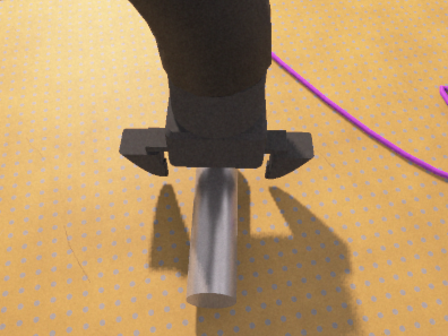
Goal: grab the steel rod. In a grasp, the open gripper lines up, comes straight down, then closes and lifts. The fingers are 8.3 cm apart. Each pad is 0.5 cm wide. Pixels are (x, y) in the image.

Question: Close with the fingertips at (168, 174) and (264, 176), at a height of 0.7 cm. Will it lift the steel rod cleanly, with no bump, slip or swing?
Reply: No
